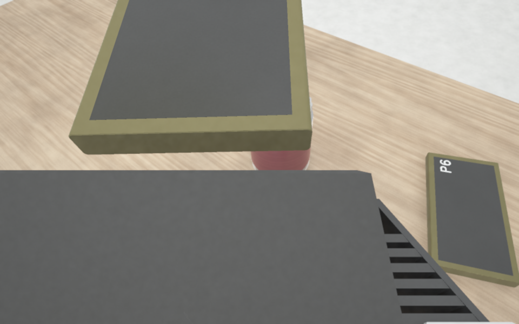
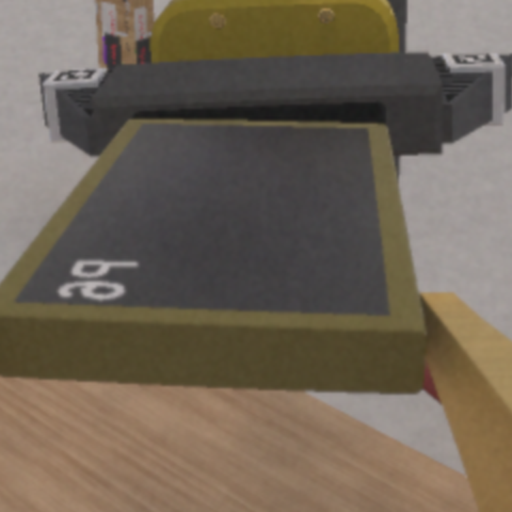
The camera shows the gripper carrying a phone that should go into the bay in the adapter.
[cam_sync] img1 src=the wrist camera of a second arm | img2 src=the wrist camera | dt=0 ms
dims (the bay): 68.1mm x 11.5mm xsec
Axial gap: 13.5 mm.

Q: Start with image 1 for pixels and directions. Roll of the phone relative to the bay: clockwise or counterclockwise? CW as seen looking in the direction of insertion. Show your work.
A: Across its tip, its midline runs from (75, 145) to (311, 140)
Matched to the bay, that would run from (72, 142) to (310, 144)
So it's rolled about 3° clockwise
So: clockwise

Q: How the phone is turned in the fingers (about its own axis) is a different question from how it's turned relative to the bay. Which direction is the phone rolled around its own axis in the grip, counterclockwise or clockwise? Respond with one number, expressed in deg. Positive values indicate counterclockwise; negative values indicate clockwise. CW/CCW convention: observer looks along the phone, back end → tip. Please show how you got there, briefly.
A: Across its tip, its midline runs from (75, 145) to (311, 140)
Square in the fingers, that would run from (75, 145) to (311, 140)
So it's rolled about 0°
So: 0

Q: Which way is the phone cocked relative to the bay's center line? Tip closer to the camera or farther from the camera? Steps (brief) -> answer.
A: Tip at (191, 143)
50 mm back along its center line: (207, 26)
If it were straight, that would be at (206, 32)
The difference has a component of 6.8 px closer to the camera
At about 2.4 px/mm, that's 6.8 / 2.4 = 2.8 mm
Its back end leans asin(2.8 / 50) = 3° that way, so its tip points farther from the camera
So: farther

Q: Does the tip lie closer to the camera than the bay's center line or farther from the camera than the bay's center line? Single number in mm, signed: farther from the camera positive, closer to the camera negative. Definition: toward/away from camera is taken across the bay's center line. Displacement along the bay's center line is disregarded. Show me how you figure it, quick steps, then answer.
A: Image 1: tip at (191, 143), bay at (185, 185)
Image 2: tip at (255, 140), bay at (258, 126)
Let g be the gap along the axis, d the offset away from image 1's camera, and s the offset to the right in image 1
s ≈ 0.0 mm
In image 1 it looks 11.9 mm out along the axis: 0.87 g - 0.49 d = 11.9
In image 2 it looks 3.7 mm out along the axis: 0.29 g + 0.85 d + 0.44 s = 3.7
Solving: g = 13.5 mm, d = -0.3 mm
So: -0.3

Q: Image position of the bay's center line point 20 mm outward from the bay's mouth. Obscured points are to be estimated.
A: (193, 125)

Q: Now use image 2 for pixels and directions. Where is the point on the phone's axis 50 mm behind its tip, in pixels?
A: (239, 199)

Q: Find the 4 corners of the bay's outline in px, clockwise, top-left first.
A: (131, 111), (385, 101), (386, 142), (135, 151)

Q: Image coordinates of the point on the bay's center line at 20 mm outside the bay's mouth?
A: (254, 149)

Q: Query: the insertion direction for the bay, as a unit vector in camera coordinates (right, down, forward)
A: [0.09, -0.40, 0.91]

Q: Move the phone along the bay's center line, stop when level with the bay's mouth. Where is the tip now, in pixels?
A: (258, 125)

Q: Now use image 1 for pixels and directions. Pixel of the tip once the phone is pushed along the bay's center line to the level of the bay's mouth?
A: (185, 184)
